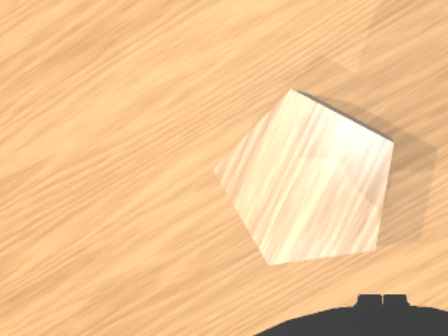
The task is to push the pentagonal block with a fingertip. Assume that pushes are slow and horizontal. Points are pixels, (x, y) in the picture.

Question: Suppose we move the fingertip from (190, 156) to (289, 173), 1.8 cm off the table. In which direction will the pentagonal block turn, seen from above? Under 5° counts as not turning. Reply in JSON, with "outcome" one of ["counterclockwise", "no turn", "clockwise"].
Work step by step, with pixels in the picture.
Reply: In the picture, it goes mostly right.
The center of mass is at (315, 177).
The push's line passes through the center of mass.
Pushing right, through the center of mass, slides it with almost no turn.
Answer: {"outcome": "no turn"}
